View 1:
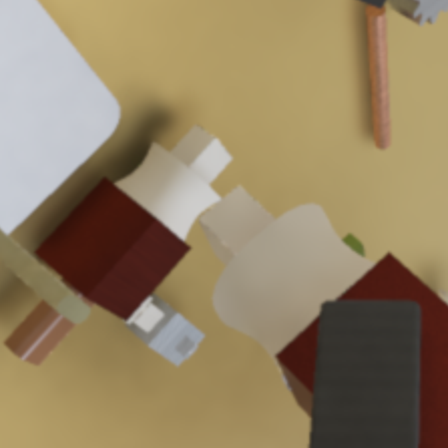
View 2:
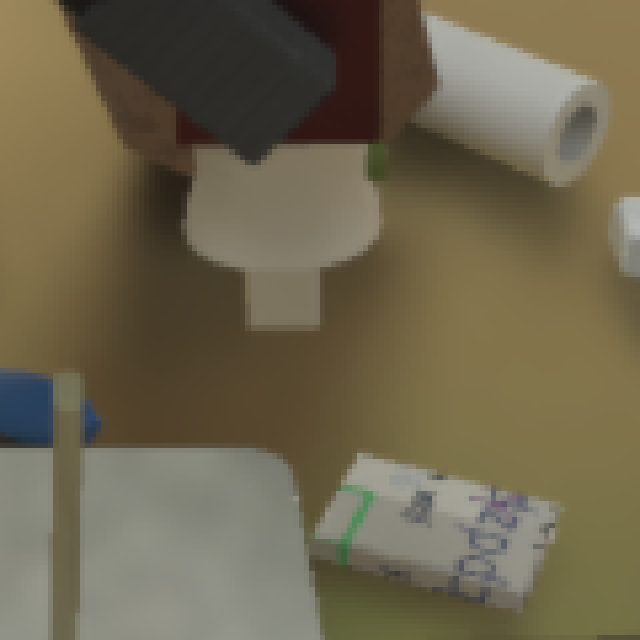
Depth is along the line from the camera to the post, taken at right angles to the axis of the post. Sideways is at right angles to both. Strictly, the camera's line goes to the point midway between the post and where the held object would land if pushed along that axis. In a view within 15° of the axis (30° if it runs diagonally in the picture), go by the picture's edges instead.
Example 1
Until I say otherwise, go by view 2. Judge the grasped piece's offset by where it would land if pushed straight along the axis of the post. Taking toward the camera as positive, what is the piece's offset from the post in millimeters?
-5.2 mm
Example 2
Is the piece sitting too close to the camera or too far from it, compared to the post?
Too far
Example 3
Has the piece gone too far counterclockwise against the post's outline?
No
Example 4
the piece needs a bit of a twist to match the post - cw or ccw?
ccw
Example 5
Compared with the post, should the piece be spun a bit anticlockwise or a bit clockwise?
anticlockwise
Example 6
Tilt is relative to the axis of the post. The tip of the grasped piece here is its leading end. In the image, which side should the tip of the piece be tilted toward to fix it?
Left
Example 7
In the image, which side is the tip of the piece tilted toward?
Right
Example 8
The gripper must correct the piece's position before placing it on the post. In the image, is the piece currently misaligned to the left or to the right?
To the right
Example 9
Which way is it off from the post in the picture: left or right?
Right
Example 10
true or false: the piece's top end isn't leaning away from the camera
true
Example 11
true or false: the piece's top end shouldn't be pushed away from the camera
false
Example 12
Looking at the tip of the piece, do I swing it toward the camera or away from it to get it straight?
Toward
